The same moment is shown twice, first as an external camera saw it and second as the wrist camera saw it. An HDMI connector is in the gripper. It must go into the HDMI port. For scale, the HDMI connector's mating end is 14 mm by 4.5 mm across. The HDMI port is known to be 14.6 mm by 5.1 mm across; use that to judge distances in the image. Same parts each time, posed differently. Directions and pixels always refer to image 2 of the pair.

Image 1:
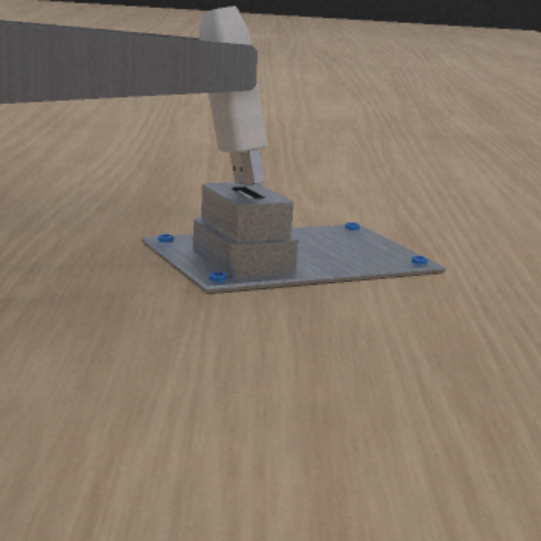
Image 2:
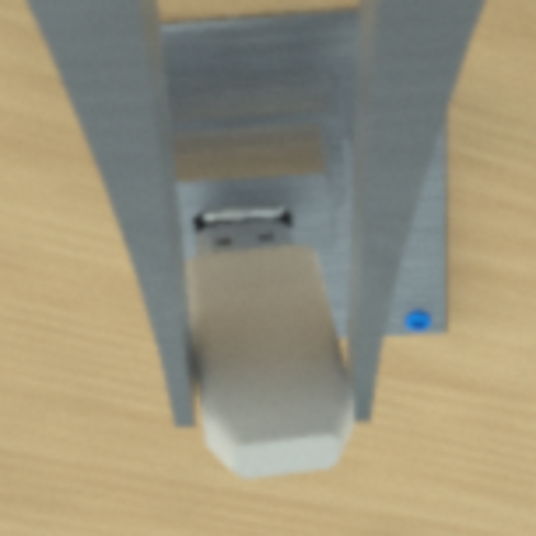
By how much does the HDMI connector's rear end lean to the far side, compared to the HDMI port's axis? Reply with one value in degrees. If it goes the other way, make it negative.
-11

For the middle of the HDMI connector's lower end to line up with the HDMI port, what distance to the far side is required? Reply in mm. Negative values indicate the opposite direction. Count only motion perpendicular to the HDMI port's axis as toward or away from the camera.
0

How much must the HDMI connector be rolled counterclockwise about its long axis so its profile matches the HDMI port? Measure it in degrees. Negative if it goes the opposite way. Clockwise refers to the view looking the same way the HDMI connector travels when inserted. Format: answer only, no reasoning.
+5

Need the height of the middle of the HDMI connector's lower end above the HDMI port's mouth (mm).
3 mm

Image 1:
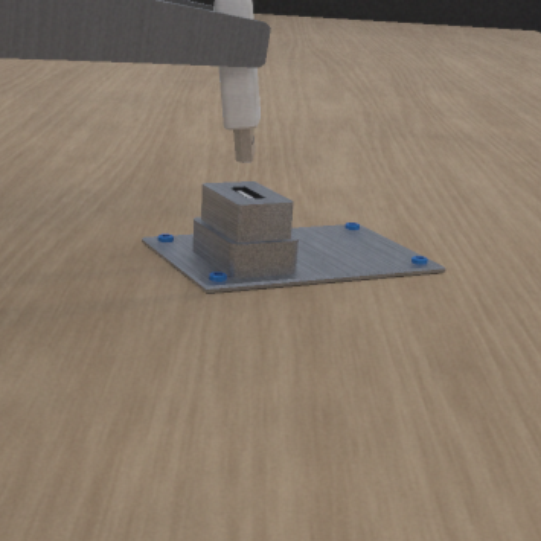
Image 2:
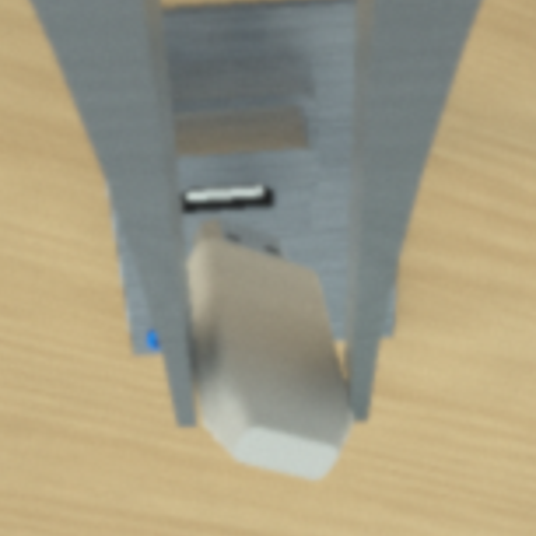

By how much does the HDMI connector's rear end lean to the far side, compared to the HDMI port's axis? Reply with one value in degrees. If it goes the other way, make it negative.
-6

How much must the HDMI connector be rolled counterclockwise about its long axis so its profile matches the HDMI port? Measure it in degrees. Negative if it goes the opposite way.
+28

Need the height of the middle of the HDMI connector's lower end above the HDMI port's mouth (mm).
9 mm

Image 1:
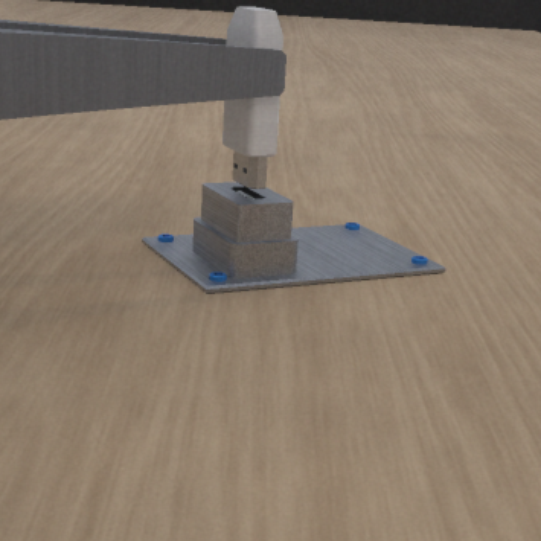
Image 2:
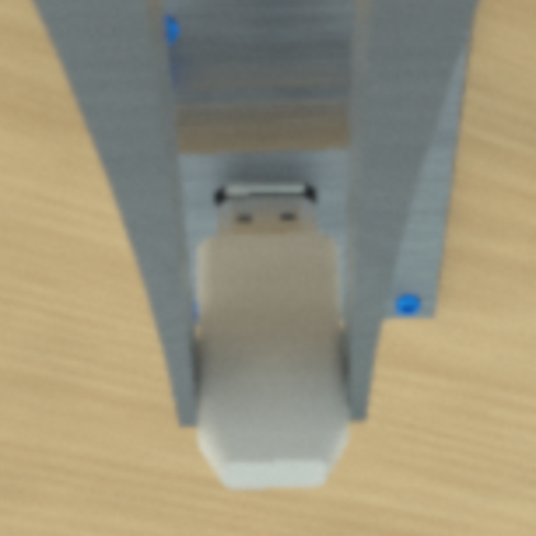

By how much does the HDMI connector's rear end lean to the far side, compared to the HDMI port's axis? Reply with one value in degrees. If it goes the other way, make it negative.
0

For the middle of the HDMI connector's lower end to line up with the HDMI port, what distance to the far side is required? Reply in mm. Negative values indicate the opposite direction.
0

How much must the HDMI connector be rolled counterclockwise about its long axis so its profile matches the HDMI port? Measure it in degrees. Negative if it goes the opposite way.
0

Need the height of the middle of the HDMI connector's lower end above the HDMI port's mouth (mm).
2 mm

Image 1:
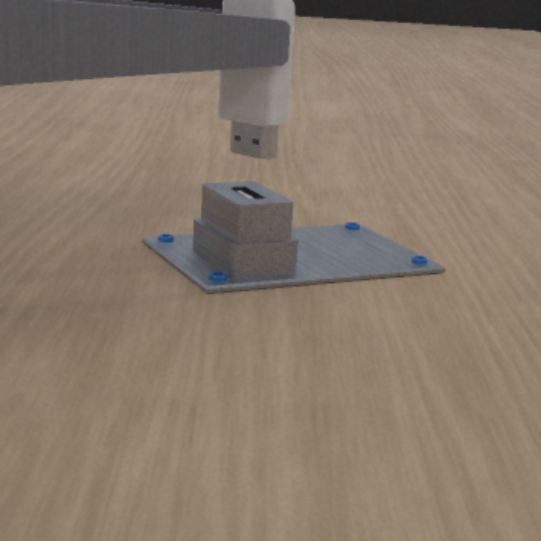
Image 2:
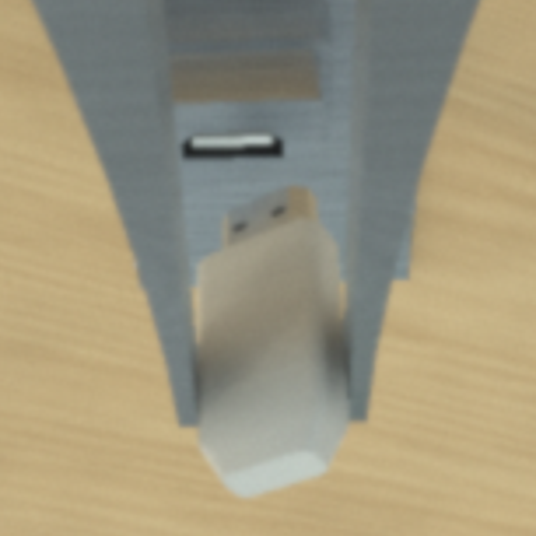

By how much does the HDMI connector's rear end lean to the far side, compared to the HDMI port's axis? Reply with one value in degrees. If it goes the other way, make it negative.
0

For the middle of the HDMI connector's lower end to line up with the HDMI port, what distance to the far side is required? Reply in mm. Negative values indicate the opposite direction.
-3

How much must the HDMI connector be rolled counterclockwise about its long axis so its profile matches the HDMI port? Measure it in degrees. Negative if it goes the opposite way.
-28

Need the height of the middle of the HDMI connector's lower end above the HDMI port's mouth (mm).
9 mm
